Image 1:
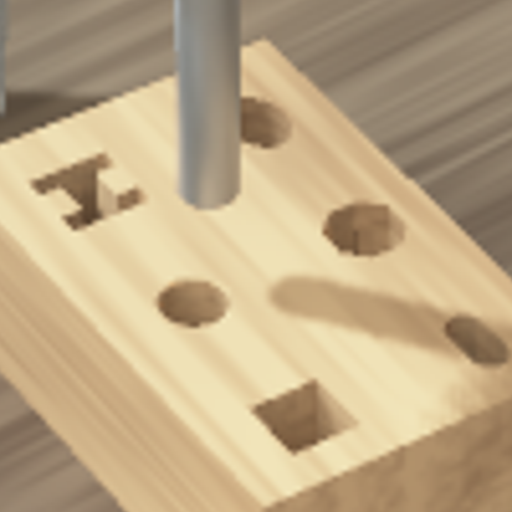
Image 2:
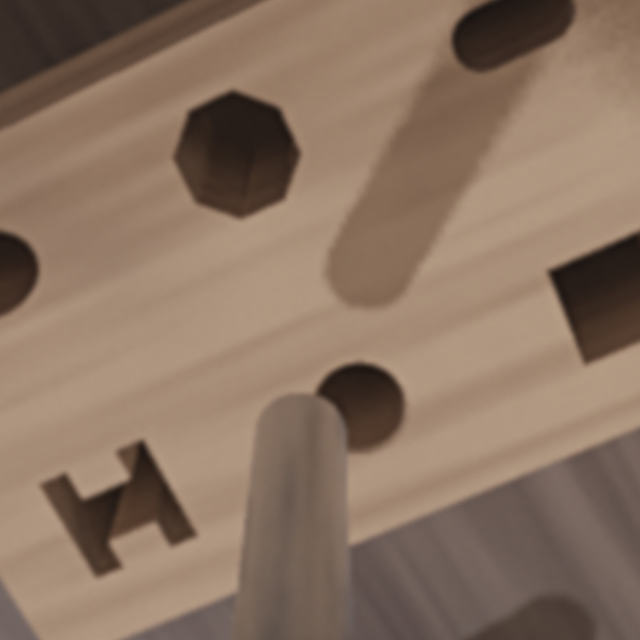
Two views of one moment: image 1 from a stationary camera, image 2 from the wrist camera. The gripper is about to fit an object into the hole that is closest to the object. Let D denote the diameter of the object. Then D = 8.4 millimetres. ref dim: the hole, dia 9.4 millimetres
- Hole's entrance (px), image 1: [194, 301]
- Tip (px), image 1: [208, 193]
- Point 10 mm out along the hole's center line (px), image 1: [191, 243]
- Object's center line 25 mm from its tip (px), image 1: [207, 41]
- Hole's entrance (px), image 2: [359, 407]
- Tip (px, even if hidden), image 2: [300, 432]
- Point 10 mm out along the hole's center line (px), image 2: [360, 447]
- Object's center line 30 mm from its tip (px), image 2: [294, 581]
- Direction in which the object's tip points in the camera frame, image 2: [-0.01, -0.47, 0.88]
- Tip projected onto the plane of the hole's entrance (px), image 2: [302, 379]
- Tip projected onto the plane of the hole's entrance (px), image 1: [211, 272]
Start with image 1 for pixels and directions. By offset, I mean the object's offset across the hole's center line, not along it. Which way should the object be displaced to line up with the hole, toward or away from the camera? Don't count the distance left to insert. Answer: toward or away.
toward
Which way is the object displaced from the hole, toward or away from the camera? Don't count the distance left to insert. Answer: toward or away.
away
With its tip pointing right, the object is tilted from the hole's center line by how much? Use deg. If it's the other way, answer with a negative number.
-2
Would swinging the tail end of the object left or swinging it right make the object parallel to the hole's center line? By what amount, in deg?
Left, 2 deg
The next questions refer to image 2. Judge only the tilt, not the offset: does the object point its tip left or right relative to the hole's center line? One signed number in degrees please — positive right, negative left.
0
